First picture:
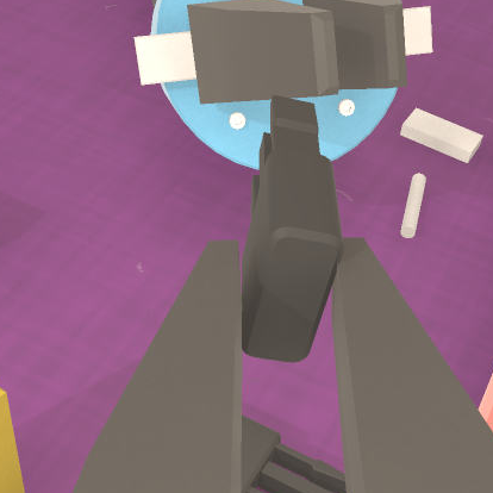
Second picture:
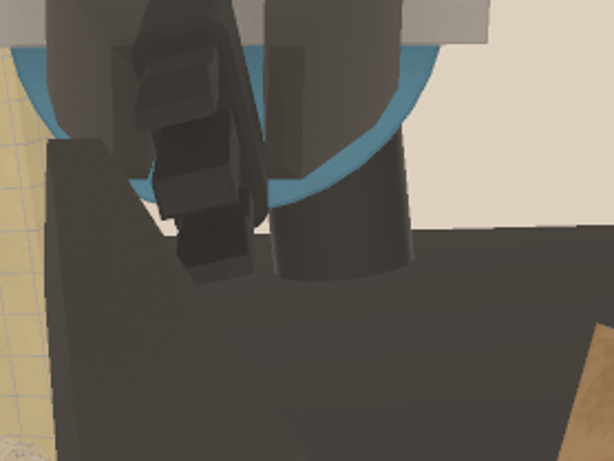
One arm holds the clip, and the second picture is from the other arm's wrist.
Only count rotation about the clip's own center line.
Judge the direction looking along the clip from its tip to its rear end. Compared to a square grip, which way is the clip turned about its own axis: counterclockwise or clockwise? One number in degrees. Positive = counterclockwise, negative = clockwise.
+13.8

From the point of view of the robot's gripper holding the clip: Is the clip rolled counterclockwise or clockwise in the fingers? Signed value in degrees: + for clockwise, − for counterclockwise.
+13.8
